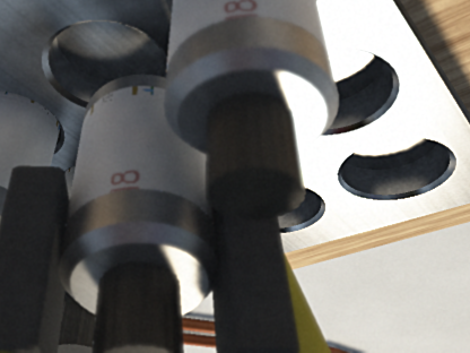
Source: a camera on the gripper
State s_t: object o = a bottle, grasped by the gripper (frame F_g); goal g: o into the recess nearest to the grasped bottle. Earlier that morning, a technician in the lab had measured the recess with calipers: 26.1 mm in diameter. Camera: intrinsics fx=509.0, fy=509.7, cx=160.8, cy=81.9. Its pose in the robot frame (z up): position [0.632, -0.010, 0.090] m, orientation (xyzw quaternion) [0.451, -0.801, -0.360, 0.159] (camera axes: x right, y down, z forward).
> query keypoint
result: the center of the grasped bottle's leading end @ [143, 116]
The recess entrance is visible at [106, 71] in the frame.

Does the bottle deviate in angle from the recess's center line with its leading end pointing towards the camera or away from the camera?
Away
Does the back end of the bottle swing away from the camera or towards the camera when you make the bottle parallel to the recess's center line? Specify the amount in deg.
Away, 11.4°
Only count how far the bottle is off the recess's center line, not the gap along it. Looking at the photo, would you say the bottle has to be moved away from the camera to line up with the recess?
No
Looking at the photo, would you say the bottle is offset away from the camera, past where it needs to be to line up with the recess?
Yes
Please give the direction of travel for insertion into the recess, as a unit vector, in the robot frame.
[0.00, 0.00, -1.00]
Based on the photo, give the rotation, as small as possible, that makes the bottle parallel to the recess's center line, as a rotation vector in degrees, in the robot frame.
[-10, -6, 0]
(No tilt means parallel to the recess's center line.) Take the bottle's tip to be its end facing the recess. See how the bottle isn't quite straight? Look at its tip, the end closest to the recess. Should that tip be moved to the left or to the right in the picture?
Right
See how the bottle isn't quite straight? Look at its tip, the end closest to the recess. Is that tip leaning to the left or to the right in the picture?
Left
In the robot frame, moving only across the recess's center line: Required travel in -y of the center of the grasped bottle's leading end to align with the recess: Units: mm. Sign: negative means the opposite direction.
-4
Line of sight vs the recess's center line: 46.0°
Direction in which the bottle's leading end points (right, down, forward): [-0.01, -0.58, 0.81]
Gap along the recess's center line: 8 mm
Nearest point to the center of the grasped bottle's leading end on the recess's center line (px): [101, 97]
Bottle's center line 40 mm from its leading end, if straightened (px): [119, 308]
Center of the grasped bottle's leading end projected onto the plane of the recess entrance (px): [146, 90]
